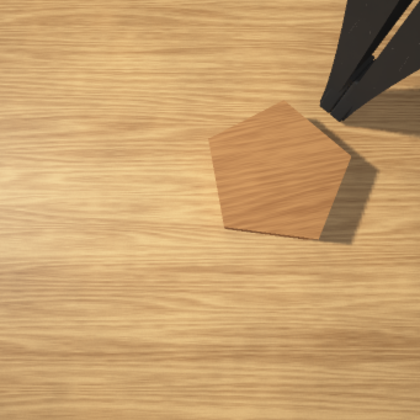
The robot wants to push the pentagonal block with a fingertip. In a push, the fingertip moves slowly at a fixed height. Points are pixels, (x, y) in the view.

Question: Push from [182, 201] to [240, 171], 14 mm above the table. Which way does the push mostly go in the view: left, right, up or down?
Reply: right

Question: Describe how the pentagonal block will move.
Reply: It slides, and turns clockwise by about 10° (seen from above).
